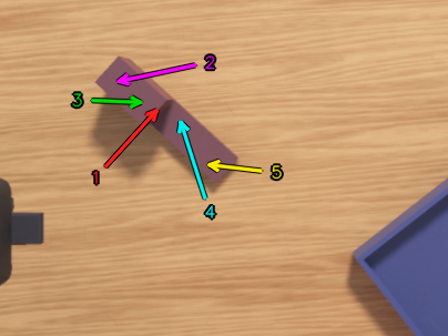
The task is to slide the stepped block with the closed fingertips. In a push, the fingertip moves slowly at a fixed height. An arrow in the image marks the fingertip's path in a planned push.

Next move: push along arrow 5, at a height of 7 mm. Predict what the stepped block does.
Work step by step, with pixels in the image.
The push goes from [260, 170] to [209, 164].
In the image, it goes mostly left.
The center of mass is at [150, 103].
The push's line passes below the center of mass.
Pushing left, below the center of mass, turns it clockwise.
Answer: It slides, and turns clockwise by about 10° (seen from above).
